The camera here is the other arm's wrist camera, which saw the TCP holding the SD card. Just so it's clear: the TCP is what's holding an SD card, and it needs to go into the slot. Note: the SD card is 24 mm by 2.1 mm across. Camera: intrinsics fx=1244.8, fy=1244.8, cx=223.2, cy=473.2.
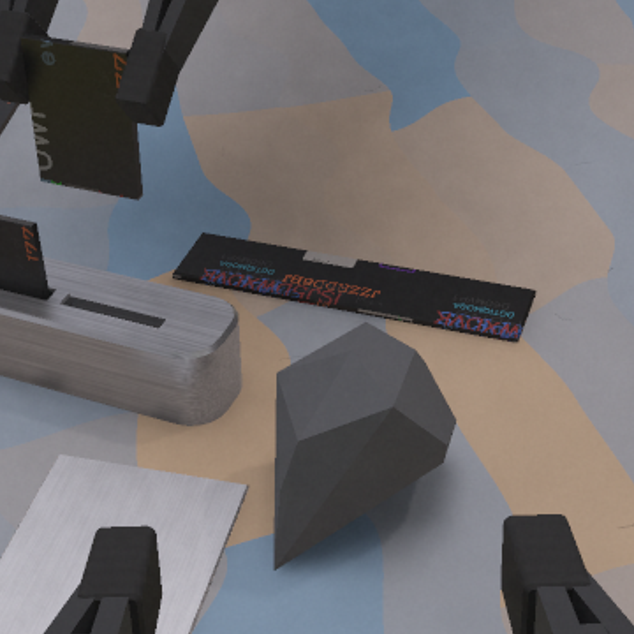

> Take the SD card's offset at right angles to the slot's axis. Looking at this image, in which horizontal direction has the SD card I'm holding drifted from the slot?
To the left.

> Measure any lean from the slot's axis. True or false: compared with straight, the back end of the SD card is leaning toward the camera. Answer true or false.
false

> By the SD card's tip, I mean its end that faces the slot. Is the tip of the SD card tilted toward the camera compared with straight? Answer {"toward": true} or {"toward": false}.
{"toward": true}

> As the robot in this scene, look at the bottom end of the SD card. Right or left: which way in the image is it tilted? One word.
left

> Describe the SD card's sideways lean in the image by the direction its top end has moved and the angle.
Right, 2°

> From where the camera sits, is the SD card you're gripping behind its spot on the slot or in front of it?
In front

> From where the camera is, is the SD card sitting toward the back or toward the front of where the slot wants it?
front

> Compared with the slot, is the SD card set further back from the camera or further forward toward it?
Further forward
